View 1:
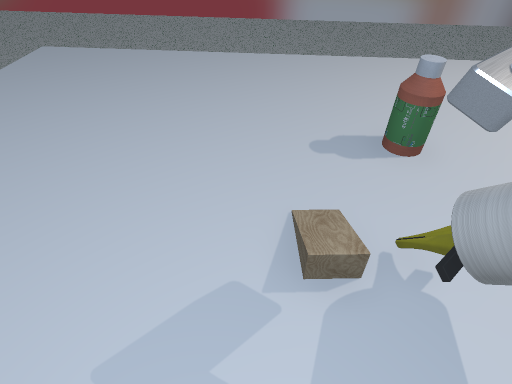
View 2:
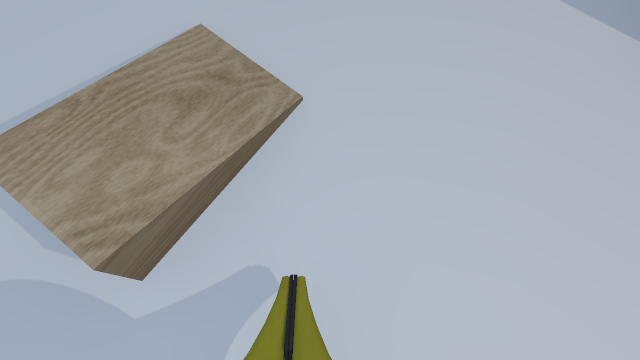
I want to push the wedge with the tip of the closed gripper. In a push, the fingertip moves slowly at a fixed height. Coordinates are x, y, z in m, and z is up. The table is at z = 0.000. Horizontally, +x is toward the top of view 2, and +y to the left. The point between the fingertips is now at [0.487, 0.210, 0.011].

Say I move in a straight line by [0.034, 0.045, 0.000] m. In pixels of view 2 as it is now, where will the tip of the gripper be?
[156, 175]

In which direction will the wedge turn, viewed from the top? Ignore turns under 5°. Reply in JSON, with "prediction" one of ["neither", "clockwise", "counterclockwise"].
{"prediction": "neither"}
